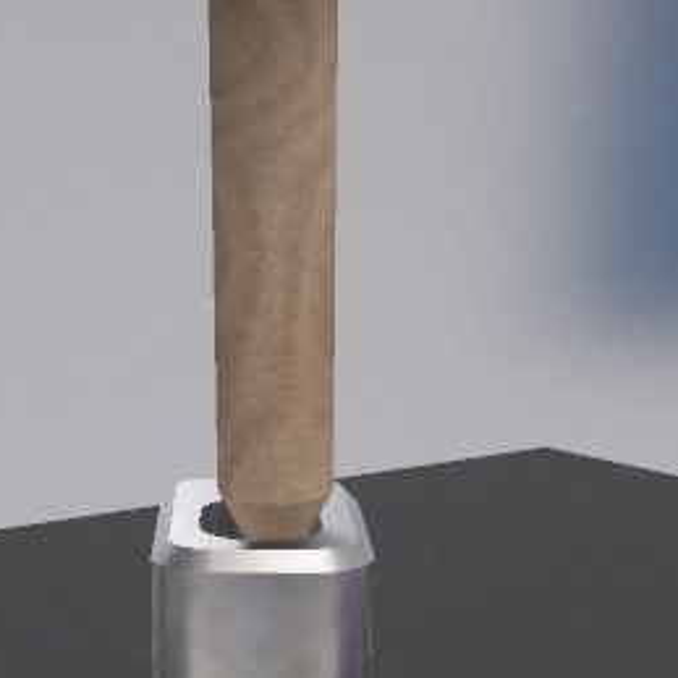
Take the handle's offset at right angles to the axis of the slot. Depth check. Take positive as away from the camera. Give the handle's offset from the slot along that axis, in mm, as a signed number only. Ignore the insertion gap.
-4
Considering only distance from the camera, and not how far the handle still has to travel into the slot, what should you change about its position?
Move it farther from the camera
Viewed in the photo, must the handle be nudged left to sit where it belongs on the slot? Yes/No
Yes
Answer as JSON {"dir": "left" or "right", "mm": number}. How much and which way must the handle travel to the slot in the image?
{"dir": "left", "mm": 1}
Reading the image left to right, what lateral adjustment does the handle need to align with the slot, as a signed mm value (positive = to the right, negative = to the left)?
-1 mm
